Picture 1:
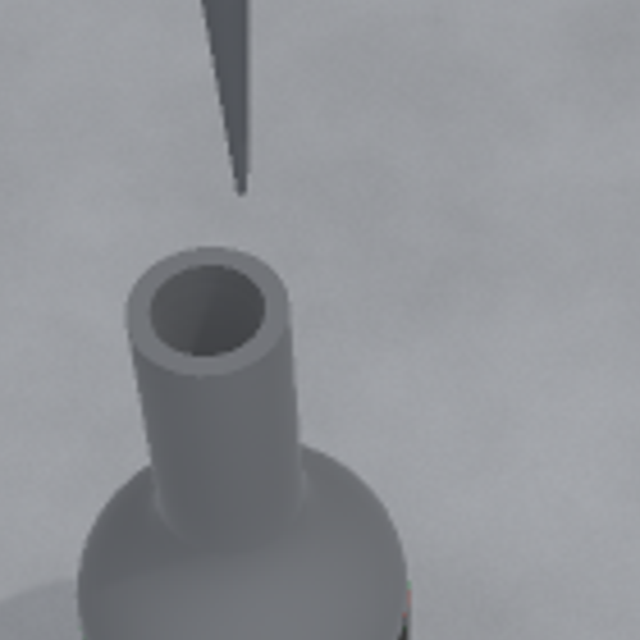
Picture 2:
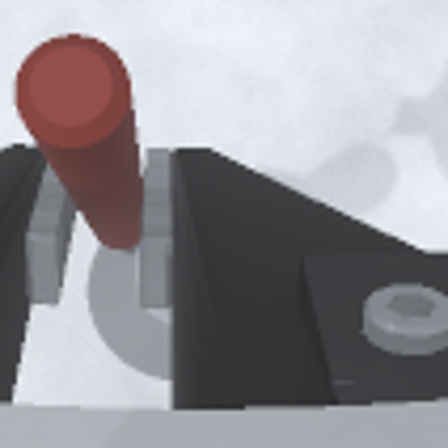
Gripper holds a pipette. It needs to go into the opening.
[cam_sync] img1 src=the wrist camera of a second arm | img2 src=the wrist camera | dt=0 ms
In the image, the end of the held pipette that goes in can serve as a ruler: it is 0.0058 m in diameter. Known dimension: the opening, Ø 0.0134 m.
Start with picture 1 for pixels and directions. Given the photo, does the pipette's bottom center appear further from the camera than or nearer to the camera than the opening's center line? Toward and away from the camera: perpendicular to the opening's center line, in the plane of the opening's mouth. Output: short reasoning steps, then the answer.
Bottom at (242, 191), opening at (207, 310)
Gap along the axis ≈ 28.6 mm
Pushed straight in, it lands at (259, 358)
Its miss has a component of 53.7 px nearer to the camera
Scale that way ≈ 6.93 px/mm
Offset = 53.7 / 6.93 = 7.7 mm
=> Nearer
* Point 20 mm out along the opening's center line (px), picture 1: (192, 195)
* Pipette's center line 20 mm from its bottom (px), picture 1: (230, 52)
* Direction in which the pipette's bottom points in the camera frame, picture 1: [0.00, 0.58, 0.82]
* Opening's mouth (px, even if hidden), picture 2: (187, 269)
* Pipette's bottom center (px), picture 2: (131, 251)
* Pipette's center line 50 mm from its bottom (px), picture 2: (115, 208)
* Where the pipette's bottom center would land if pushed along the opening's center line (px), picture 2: (135, 267)
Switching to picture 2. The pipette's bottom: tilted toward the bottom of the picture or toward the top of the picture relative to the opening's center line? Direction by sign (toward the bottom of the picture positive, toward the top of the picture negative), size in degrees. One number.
-1
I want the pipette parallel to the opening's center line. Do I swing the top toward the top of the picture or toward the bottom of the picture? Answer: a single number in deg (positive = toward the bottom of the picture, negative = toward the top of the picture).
-1
